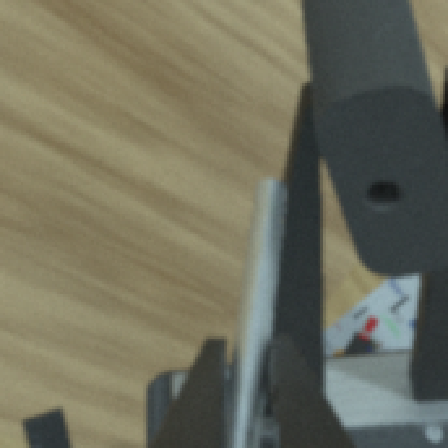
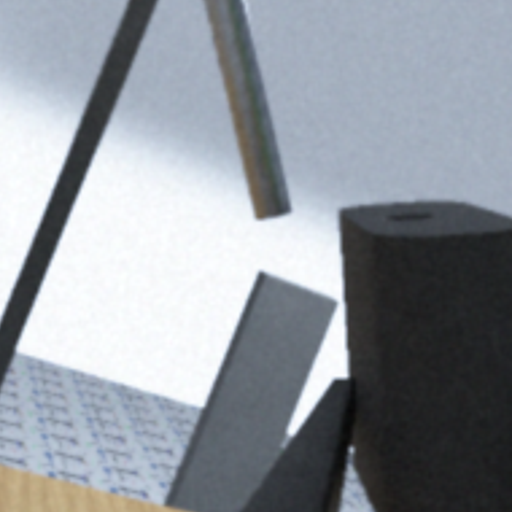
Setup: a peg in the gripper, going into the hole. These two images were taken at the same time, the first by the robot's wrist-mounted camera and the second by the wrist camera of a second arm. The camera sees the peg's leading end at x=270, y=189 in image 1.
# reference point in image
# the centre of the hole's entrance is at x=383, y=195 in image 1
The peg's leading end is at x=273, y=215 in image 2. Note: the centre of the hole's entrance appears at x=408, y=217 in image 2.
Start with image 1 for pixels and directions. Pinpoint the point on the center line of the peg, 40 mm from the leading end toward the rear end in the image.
x=246, y=389

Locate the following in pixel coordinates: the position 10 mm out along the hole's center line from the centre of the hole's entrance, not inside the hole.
x=391, y=235

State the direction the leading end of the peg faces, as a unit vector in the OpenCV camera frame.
[0.13, -0.78, 0.61]

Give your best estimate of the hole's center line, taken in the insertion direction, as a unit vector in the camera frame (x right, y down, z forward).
[0.00, -0.71, 0.71]

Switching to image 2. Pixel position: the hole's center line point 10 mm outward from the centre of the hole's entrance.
x=405, y=145

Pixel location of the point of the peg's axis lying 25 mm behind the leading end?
x=233, y=41

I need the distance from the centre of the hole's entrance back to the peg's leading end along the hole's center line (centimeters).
0.1 cm

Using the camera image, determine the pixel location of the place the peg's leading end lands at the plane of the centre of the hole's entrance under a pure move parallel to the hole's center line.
x=273, y=219

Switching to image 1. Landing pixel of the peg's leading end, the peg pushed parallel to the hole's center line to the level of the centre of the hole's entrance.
x=270, y=187

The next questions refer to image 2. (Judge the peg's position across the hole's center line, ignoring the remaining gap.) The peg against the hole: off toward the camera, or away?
away

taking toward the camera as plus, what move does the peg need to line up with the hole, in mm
+6 mm

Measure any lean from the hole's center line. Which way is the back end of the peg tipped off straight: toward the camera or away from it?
The back end is tipped toward the camera.

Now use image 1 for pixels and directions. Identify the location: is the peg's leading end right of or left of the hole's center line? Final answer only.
Left

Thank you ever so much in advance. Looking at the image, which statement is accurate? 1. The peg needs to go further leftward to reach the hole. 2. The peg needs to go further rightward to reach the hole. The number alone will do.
2
